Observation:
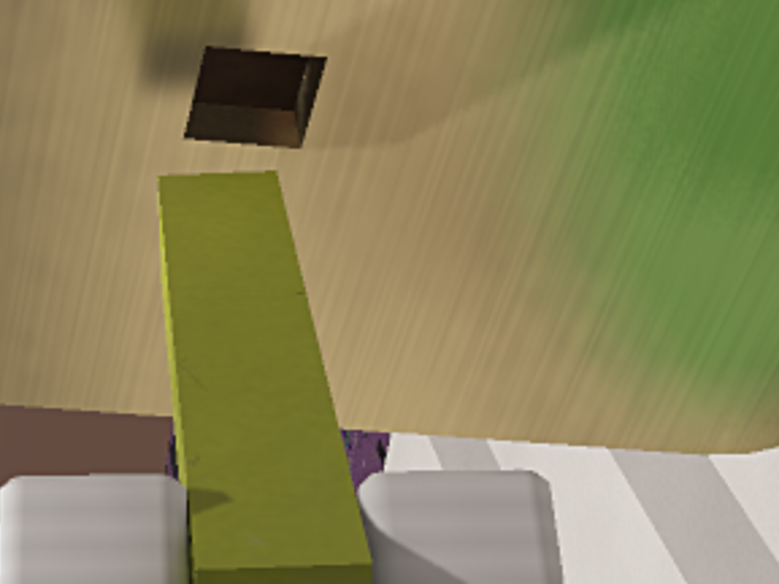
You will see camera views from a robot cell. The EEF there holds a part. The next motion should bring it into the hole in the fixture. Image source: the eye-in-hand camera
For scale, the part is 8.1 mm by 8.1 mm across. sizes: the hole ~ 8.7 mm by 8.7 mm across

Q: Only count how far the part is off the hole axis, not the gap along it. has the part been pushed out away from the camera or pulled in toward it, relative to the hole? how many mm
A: pushed out away from the camera, 3.4 mm
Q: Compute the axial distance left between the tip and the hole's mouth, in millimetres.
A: 8.8 mm
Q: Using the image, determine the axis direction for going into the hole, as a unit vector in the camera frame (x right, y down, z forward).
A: [-0.03, -0.59, 0.81]
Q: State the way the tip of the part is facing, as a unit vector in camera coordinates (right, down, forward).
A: [0.02, -0.28, 0.96]
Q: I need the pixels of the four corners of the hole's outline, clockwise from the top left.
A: [205, 46], [327, 57], [301, 149], [183, 138]
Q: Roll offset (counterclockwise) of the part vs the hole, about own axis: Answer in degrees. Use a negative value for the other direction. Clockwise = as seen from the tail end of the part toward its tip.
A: 11
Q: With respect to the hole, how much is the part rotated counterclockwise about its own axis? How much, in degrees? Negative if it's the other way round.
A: 11
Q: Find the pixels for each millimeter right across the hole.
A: 14.1
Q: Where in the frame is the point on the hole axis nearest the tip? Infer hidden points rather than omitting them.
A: [268, 184]
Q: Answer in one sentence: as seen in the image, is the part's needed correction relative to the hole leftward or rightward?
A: Its needed correction is rightward.
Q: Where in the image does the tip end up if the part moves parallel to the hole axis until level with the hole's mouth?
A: [206, 140]
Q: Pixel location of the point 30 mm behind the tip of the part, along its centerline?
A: [256, 464]
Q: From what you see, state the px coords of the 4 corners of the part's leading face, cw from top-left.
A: [157, 175], [276, 170], [278, 278], [161, 283]
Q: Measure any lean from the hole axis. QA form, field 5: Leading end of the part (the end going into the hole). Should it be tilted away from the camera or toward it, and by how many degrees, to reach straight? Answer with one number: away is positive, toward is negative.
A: -20°
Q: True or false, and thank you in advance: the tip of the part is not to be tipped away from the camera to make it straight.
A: True
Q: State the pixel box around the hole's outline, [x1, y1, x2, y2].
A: [183, 46, 327, 149]
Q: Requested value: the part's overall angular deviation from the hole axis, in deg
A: 20°
